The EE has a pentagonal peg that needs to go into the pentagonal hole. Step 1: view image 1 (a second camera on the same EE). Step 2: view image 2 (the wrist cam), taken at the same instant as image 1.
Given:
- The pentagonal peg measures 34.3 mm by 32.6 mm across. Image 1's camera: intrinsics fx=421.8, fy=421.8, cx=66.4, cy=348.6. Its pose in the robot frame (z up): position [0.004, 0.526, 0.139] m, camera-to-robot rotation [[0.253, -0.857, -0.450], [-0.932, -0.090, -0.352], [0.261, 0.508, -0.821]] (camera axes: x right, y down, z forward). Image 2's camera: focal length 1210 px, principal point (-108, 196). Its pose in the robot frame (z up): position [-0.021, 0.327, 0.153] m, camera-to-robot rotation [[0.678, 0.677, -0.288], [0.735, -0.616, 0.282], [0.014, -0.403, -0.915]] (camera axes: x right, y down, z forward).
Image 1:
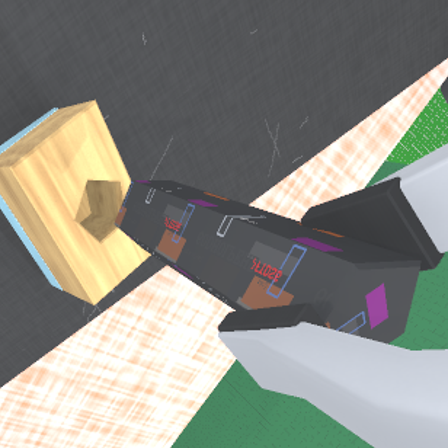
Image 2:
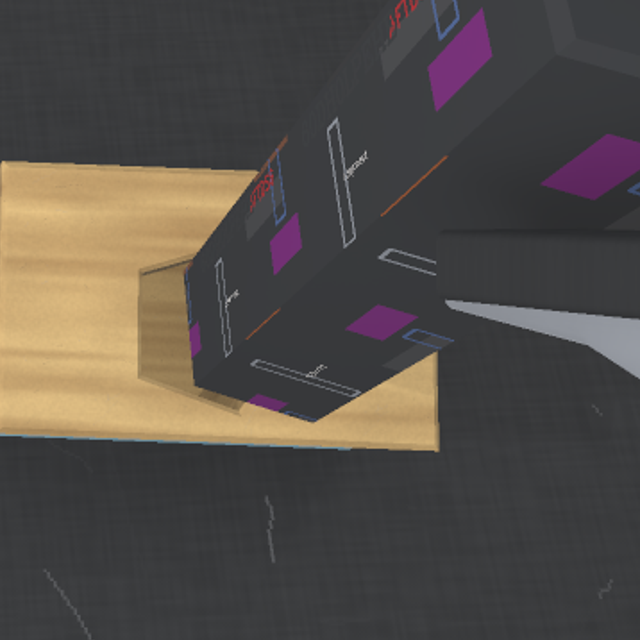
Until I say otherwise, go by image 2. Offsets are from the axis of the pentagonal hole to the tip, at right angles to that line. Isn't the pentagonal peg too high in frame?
No

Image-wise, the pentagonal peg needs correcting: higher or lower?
Higher

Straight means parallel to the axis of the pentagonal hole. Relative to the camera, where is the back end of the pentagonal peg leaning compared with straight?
Away from the camera

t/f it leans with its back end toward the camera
false

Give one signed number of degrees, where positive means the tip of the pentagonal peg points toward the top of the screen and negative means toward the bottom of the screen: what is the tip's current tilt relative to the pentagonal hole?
-13

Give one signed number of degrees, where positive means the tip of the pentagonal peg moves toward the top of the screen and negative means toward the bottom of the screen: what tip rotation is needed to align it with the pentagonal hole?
13

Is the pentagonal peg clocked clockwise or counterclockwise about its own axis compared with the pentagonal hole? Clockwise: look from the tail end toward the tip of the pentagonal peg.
Counterclockwise

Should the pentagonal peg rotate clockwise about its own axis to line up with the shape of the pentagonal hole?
Yes
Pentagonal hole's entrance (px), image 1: (103, 208)
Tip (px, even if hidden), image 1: (146, 211)
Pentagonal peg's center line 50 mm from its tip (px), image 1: (202, 239)
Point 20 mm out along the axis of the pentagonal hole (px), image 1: (124, 211)
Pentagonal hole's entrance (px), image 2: (212, 326)
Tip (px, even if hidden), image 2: (267, 329)
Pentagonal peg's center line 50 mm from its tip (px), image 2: (374, 234)
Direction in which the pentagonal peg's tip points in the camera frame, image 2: [-0.01, 0.37, 0.93]
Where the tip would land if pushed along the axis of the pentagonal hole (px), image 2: (213, 335)
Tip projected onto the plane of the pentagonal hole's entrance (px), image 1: (105, 206)

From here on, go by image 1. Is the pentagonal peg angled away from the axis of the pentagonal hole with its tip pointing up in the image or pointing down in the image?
Up

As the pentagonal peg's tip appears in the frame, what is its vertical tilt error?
Tip tilted up
